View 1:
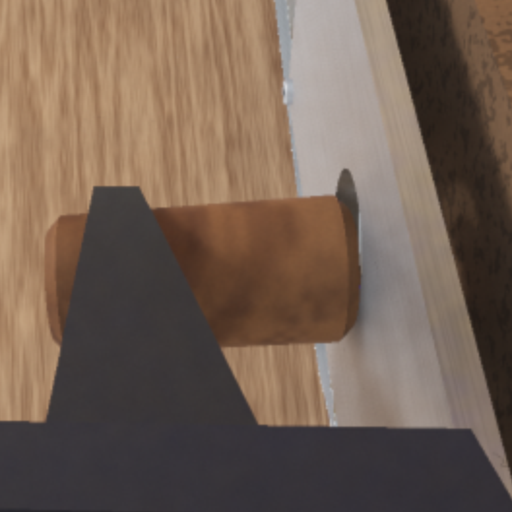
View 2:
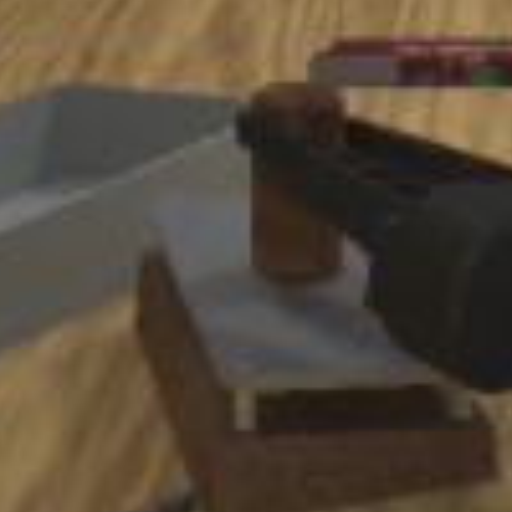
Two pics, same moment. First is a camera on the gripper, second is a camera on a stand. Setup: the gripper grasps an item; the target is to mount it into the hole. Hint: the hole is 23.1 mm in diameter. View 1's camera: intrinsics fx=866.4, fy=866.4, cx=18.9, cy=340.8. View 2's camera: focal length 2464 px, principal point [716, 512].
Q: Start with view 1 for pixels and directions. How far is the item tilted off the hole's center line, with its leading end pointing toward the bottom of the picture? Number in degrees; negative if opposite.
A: 0
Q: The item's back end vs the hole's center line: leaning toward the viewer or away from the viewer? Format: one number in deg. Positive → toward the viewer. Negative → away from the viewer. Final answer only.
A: 0
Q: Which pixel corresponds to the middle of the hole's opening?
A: [346, 243]
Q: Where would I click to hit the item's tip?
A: [347, 268]
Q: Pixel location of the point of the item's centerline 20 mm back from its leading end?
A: [214, 276]
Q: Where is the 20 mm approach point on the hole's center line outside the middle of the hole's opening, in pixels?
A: [214, 252]
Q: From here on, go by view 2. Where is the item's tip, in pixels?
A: [297, 271]
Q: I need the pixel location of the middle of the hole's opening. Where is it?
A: [299, 267]
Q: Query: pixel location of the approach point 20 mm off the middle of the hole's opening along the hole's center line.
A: [299, 190]
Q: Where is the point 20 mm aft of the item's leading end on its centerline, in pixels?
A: [297, 193]
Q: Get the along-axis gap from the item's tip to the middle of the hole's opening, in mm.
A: 0.2
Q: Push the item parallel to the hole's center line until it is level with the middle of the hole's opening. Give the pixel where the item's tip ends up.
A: [297, 271]
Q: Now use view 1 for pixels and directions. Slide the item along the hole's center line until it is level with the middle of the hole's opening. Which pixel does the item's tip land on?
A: [348, 268]
